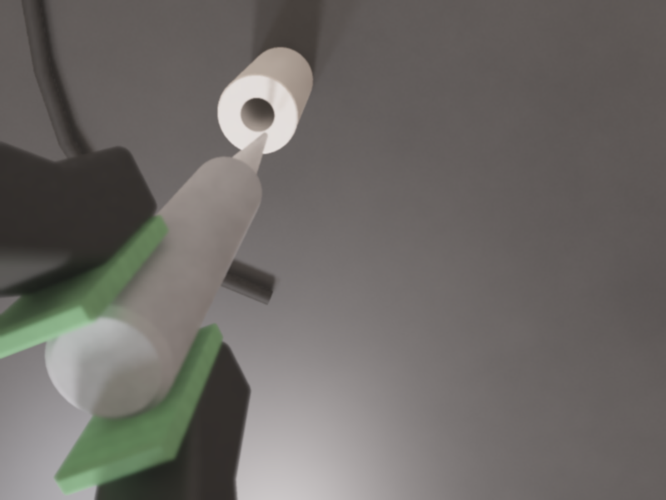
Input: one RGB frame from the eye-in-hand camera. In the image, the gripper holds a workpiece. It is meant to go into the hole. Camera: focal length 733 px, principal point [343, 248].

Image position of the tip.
[265, 135]
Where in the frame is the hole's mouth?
[257, 114]
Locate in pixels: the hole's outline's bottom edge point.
[258, 132]
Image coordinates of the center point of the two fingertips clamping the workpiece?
[150, 293]
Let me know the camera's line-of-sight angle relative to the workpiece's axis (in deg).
13.4
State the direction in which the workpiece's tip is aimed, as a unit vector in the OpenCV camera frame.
[0.03, -0.34, 0.94]
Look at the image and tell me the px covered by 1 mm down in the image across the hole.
3.8
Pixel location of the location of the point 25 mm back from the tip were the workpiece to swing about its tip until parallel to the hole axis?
[250, 161]
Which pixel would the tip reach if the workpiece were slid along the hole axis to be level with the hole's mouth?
[267, 130]
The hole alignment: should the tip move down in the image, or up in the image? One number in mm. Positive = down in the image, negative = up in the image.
-4
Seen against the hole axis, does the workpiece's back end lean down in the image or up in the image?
up
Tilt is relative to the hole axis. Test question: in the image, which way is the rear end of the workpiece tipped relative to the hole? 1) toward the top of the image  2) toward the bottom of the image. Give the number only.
1
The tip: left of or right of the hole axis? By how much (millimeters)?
2 mm right
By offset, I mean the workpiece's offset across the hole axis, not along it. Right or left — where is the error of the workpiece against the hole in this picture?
Right
